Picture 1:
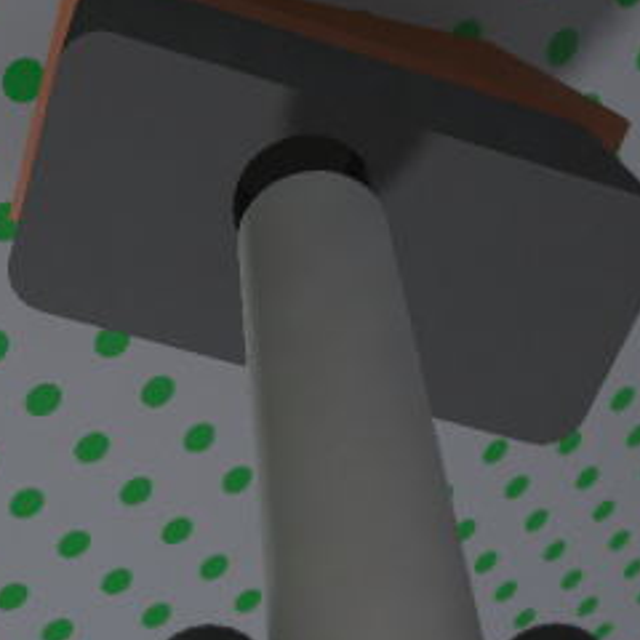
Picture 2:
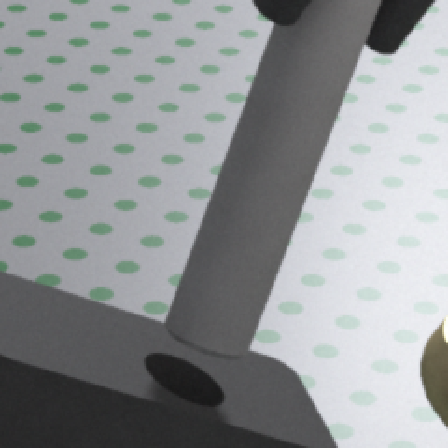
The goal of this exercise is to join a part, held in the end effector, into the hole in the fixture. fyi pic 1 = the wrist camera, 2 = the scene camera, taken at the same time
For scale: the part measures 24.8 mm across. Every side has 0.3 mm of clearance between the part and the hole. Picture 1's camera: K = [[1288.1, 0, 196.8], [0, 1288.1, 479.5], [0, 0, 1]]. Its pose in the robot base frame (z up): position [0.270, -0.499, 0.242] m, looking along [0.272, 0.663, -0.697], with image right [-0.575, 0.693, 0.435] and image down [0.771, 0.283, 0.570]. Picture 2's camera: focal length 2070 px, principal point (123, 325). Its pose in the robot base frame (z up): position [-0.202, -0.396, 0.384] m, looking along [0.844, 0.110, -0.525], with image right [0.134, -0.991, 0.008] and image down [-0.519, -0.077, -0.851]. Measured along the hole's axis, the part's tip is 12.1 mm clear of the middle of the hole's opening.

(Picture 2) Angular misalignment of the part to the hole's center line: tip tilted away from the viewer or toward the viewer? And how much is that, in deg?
8 degrees toward

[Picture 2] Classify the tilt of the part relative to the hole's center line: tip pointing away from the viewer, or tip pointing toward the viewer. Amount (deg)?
8 degrees toward

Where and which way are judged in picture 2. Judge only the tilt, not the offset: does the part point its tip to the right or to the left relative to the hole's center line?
right

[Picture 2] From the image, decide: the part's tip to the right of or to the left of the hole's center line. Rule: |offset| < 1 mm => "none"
none
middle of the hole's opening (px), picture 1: (305, 206)
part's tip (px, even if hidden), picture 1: (311, 231)
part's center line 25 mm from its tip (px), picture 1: (325, 320)
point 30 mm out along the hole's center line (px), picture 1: (322, 271)
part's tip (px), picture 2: (203, 344)
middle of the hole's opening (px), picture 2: (184, 379)
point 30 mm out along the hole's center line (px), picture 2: (233, 291)
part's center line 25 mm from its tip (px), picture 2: (234, 261)
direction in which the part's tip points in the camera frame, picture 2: [-0.33, 0.91, 0.24]
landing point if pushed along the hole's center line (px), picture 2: (184, 379)
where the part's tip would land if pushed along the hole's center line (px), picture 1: (305, 207)

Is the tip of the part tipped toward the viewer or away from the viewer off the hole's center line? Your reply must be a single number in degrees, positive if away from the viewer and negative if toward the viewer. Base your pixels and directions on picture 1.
-11

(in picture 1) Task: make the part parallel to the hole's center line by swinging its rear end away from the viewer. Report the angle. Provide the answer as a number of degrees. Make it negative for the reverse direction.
-11
